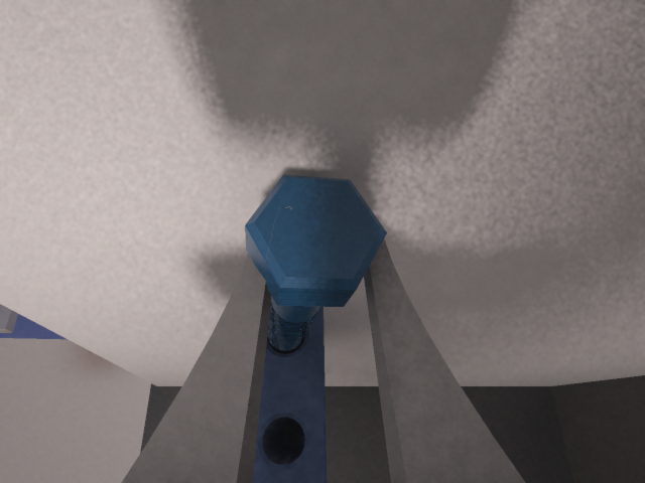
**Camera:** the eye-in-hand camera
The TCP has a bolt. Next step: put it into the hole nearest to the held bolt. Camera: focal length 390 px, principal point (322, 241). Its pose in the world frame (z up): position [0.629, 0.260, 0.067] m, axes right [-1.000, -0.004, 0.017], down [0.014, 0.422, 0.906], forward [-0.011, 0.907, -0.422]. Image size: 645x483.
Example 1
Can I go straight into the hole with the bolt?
Not yet. Tilt the bolt's rear end 8° to the left, pivoting on its leading end. Then push it straight in.
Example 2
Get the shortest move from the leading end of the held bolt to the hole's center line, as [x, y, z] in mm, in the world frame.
[0.0, 0.0, 0.0]
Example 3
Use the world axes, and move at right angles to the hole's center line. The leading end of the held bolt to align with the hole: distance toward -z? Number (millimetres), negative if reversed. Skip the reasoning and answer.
0.0
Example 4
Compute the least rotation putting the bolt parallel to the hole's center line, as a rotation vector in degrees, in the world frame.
[0, 0, 8]
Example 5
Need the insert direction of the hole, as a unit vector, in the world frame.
[0.00, 1.00, 0.00]
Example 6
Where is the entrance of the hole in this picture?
(285, 333)
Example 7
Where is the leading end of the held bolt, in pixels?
(285, 332)
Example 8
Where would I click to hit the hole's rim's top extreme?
(286, 314)
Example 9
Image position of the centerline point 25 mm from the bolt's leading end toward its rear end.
(288, 321)
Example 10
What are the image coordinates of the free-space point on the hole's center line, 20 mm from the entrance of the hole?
(282, 325)
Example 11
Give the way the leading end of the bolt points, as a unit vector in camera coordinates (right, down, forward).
[-0.15, 0.42, 0.90]
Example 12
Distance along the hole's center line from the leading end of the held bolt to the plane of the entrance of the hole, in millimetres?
Hard to tell when looking along the axis: probably 0 to 13 mm. A look from the side would help.
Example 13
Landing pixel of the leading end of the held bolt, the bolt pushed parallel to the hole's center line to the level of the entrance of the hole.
(285, 333)
